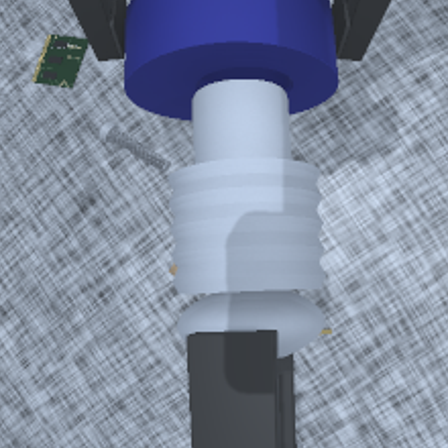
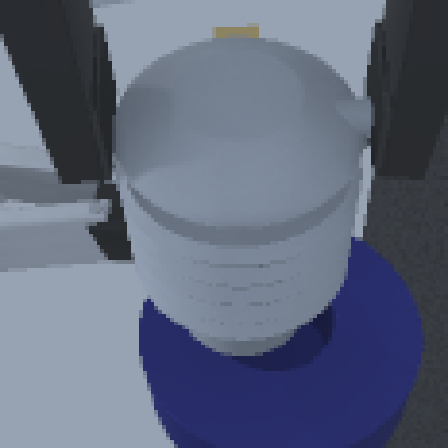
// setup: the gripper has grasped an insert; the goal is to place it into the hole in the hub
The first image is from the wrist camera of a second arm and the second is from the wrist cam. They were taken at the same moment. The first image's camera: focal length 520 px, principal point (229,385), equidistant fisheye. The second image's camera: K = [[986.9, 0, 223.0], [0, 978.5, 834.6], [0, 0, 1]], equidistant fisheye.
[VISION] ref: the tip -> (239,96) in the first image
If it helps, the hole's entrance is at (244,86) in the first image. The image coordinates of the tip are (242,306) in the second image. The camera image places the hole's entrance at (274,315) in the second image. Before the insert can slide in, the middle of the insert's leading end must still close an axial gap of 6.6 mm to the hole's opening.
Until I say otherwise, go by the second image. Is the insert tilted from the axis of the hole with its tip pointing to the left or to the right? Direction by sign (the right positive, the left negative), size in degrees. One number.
-0.9

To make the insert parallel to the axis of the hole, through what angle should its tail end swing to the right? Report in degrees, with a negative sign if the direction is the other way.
-0.9
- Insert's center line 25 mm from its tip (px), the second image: (241,255)
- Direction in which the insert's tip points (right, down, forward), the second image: [0.03, -0.04, 1.00]
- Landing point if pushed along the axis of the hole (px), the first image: (238,77)
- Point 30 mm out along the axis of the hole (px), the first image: (247,170)

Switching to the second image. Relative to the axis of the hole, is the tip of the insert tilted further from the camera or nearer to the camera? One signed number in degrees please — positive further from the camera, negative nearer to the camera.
-0.8
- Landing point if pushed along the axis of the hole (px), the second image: (243,317)
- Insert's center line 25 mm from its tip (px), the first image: (243,170)
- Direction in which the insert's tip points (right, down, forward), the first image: [-0.05, -0.98, -0.18]
